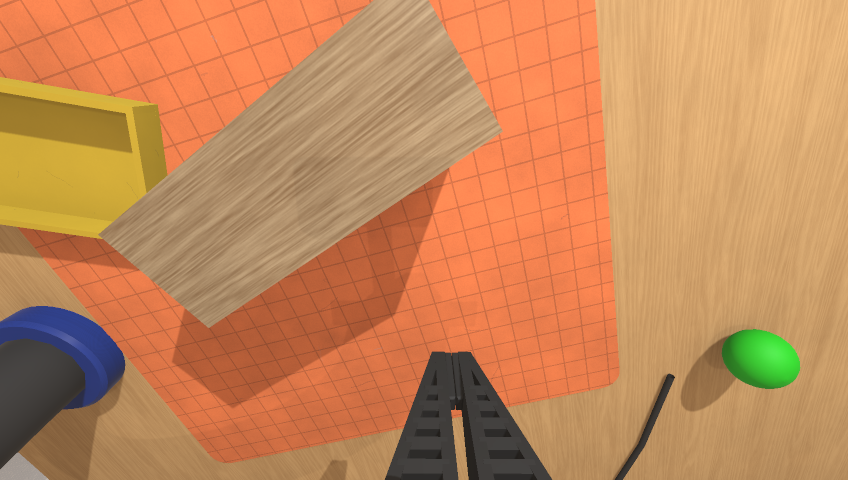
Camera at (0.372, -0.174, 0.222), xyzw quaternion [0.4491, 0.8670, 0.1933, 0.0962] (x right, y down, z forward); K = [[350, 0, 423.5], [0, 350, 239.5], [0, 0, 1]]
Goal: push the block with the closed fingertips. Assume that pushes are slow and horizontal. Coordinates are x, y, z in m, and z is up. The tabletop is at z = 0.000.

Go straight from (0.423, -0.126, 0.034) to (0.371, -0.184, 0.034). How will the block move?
It slides, and turns counterclockwise by about 35° (seen from above).
